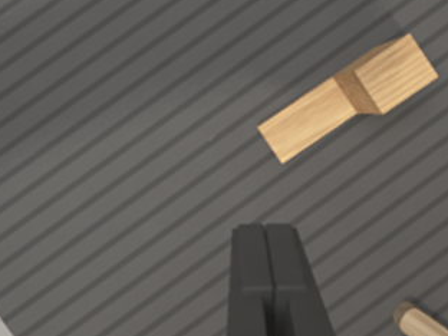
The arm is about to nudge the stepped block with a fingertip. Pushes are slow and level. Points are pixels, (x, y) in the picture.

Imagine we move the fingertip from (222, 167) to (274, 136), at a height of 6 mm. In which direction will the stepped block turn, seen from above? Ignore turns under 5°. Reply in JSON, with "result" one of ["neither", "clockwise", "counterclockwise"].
{"result": "neither"}
